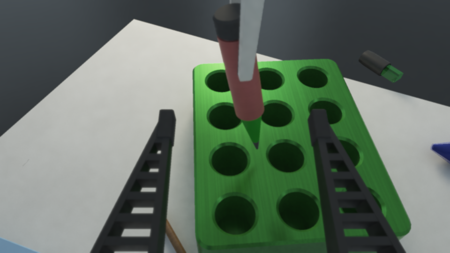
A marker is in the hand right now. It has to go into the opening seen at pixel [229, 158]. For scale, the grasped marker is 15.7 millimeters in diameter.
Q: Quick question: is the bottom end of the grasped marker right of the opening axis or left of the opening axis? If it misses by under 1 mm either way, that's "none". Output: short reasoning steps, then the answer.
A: Leading end at (257,148), opening at (229,158)
Gap along the axis ≈ 11.1 mm
Pushed straight in, it lands at (255,158)
Its miss has a component of 25.7 px right
Scale that way ≈ 1.55 px/mm
Offset = 25.7 / 1.55 = 16.6 mm
=> right
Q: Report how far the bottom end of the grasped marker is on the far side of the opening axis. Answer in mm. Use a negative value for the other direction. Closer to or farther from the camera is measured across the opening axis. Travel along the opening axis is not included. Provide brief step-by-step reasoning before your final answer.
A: Leading end at (257,148), opening at (229,158)
Gap along the axis ≈ 11.1 mm
Pushed straight in, it lands at (255,158)
Its miss has a component of 3.1 px away from the camera
Scale that way ≈ 1.29 px/mm
Offset = 3.1 / 1.29 = 2.4 mm
=> 2.4
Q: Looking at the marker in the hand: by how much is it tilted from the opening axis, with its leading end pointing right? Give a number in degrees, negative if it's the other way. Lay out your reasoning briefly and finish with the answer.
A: Leading end at (257,148)
50 mm back along its center line: (245,88)
If it were straight, that would be at (266,90)
The difference has a component of 20.6 px left
At about 2.0 px/mm, that's 20.6 / 2.0 = 10.3 mm
Its back end leans asin(10.3 / 50) = 12° that way, so its leading end points right
=> 12
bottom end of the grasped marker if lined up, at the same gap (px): (230,148)
